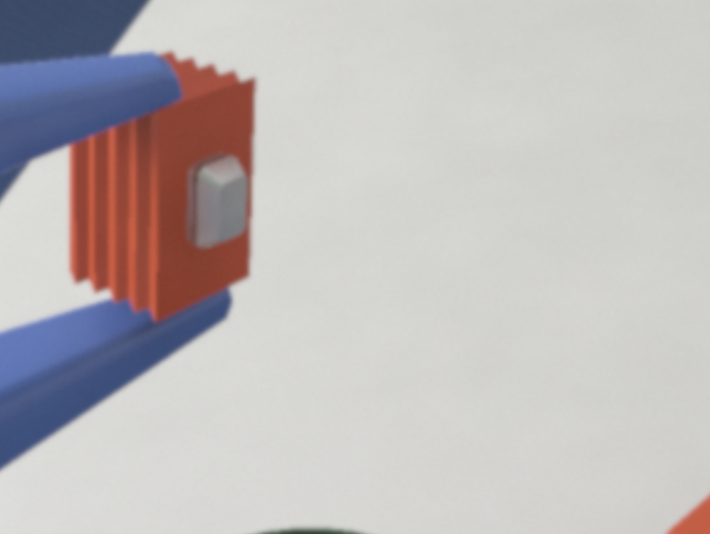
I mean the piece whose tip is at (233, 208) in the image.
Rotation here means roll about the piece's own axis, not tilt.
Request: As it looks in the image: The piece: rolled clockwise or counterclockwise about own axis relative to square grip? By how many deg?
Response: Clockwise, 18 degrees
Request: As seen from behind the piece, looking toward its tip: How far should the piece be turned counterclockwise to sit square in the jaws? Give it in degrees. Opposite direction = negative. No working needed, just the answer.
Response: -18
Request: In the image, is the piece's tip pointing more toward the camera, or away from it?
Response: Toward
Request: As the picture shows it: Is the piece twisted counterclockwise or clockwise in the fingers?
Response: Clockwise
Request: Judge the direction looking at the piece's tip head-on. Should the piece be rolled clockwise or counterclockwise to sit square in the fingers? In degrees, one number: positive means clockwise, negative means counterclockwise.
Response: -18
